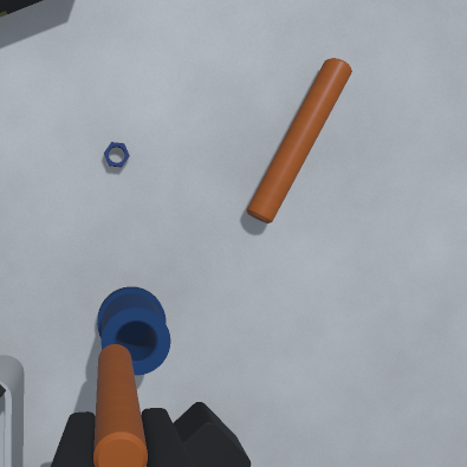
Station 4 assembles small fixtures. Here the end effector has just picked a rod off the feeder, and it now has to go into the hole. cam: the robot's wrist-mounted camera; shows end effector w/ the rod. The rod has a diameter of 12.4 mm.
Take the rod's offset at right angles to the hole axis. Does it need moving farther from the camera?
No.

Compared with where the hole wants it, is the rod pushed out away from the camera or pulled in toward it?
Pushed out

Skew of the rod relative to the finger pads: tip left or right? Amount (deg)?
0 degrees

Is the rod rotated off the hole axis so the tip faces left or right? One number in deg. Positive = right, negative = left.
0

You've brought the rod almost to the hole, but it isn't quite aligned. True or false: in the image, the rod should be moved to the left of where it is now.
False

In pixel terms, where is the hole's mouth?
(136, 342)

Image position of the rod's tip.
(114, 359)

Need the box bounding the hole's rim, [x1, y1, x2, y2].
[115, 322, 156, 361]

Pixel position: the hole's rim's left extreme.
(115, 344)

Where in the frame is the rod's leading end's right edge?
(128, 357)

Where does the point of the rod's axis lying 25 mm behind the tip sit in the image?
(116, 383)

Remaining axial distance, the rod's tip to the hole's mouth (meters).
0.004 m

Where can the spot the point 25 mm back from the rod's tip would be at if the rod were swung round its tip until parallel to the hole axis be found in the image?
(116, 383)

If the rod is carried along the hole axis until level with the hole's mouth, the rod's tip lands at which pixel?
(114, 355)

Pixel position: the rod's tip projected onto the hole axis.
(136, 345)
